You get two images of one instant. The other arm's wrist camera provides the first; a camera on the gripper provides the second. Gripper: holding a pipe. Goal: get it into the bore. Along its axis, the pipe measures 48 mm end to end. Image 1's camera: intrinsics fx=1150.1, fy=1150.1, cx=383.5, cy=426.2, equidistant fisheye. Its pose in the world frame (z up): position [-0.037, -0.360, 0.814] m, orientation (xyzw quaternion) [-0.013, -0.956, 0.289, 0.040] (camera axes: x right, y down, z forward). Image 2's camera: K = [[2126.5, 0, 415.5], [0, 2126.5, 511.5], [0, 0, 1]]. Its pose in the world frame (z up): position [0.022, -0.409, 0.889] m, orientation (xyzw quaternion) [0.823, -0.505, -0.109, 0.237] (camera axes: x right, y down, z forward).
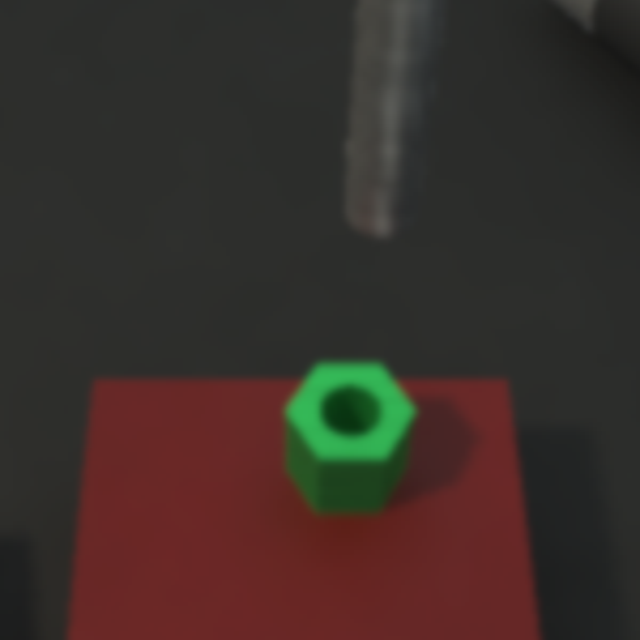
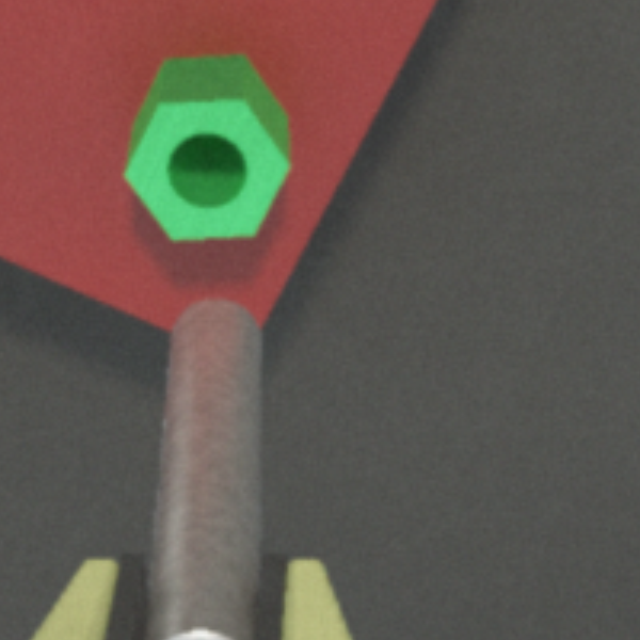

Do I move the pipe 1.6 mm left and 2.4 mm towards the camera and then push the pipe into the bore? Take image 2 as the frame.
Yes. It's already straight, so go ahead.
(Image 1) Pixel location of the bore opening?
[350, 410]
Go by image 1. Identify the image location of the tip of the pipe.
[381, 210]
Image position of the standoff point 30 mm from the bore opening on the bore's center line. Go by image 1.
[365, 231]
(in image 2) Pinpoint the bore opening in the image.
[207, 170]
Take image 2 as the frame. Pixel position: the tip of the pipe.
[216, 339]
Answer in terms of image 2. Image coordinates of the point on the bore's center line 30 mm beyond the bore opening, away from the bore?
[198, 307]
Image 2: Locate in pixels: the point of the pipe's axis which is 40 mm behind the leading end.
[203, 611]
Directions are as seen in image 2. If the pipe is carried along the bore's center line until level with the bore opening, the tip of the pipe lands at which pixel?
[223, 196]
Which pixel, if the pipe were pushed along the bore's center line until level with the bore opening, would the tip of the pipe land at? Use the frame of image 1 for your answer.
[363, 394]
